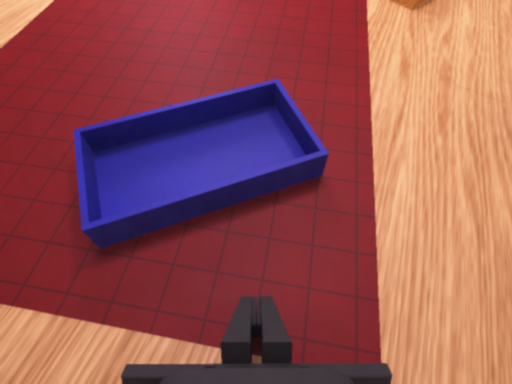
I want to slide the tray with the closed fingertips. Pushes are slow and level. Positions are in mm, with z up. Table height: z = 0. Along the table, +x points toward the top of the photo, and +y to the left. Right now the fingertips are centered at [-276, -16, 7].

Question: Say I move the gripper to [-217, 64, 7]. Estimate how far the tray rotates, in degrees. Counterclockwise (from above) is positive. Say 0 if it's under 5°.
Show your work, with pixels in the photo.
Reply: The push goes from [256, 302] to [129, 206].
In the photo, it goes mostly left.
The center of mass is at [201, 157].
The push's line passes below the center of mass.
Pushing left, below the center of mass, turns it clockwise.
Answer: -14
